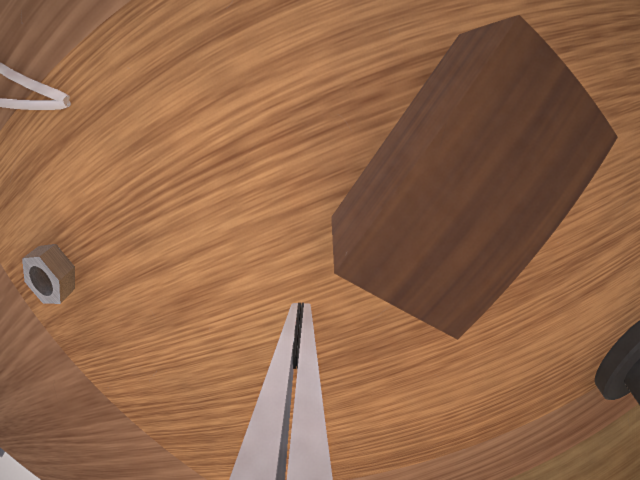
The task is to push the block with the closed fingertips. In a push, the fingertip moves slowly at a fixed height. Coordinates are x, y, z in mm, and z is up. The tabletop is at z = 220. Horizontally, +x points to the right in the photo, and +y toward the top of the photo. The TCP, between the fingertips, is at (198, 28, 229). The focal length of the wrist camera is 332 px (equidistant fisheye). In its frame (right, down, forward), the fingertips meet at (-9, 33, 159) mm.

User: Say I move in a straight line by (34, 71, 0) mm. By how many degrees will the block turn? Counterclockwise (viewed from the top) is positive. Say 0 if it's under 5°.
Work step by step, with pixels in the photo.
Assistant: The push goes from (301, 308) to (383, 162).
In the photo, it goes mostly up.
The center of mass is at (468, 177). Projected to the push's height, it's at (454, 167).
The push's line passes left of the center of mass.
Pushing up, left of the center of mass, turns it clockwise.
Answer: -22

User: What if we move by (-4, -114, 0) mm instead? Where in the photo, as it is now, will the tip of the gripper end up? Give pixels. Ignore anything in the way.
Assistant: (301, 432)

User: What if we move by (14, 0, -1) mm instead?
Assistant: (329, 306)
